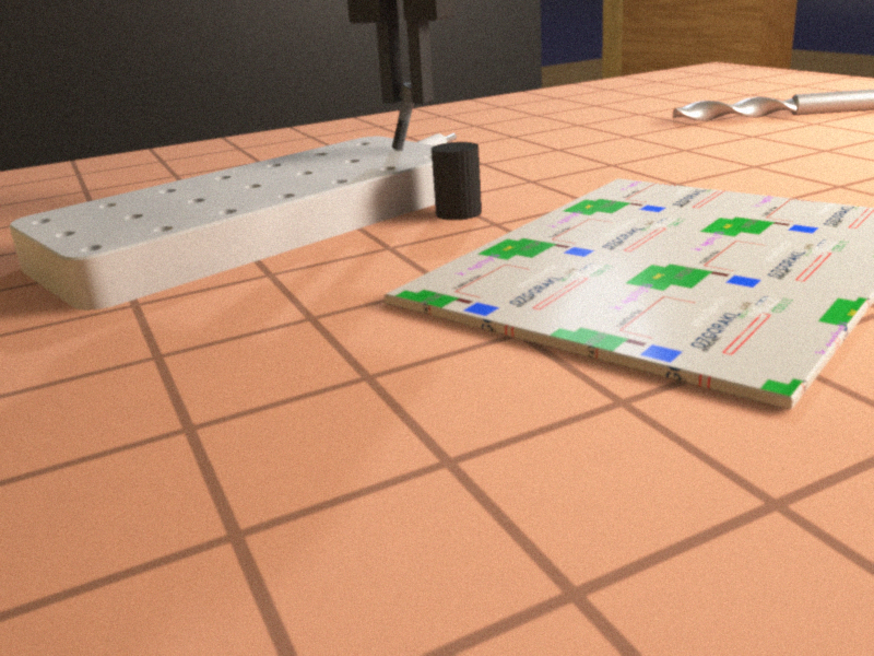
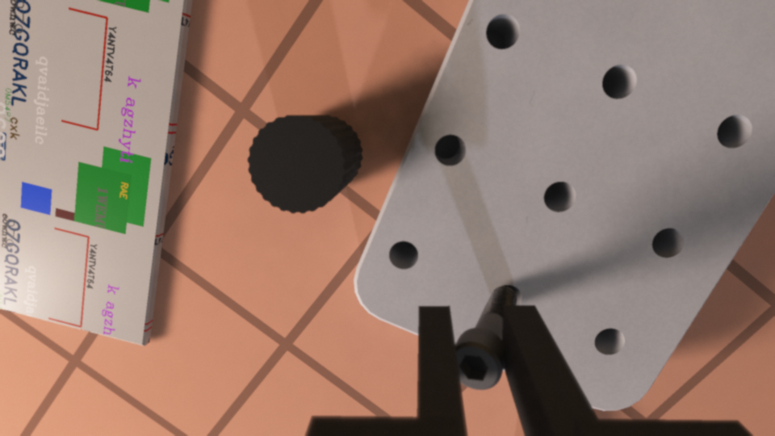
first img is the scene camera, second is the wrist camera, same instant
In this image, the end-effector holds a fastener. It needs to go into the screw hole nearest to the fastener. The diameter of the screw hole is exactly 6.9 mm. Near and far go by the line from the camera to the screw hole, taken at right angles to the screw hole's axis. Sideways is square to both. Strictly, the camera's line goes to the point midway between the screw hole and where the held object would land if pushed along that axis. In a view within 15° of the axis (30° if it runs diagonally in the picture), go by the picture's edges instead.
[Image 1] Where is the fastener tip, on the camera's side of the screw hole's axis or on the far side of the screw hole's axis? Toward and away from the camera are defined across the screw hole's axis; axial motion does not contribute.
camera's side
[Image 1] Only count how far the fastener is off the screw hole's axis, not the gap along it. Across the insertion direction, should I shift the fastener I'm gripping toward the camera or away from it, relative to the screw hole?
I should shift it away from the camera.
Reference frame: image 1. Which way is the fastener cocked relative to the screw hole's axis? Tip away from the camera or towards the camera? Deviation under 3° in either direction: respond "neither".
away
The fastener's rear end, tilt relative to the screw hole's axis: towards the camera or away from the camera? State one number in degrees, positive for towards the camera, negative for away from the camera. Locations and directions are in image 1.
8
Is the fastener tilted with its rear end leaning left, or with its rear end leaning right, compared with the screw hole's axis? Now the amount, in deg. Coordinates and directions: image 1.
right, 18°
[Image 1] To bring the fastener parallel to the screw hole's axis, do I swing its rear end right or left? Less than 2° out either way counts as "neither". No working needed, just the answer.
left
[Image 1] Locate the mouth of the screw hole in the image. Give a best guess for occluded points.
x=396, y=150
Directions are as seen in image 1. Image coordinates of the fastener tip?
x=397, y=148
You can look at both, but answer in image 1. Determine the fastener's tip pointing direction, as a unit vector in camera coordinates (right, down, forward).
[-0.25, 0.83, 0.50]
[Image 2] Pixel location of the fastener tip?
x=504, y=297
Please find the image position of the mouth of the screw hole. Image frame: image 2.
x=507, y=298
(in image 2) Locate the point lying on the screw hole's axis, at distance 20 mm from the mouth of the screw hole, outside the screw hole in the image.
x=525, y=339
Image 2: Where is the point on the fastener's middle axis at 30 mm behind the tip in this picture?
x=475, y=365
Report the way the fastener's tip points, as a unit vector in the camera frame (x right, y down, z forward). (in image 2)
[0.40, -0.24, 0.89]
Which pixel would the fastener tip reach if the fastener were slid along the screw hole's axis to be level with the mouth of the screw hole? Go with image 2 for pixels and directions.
x=503, y=295
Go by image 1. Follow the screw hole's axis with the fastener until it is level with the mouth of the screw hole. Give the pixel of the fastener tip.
x=397, y=150
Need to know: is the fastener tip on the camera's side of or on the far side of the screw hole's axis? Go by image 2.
camera's side
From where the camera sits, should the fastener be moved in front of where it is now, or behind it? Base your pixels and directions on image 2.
behind
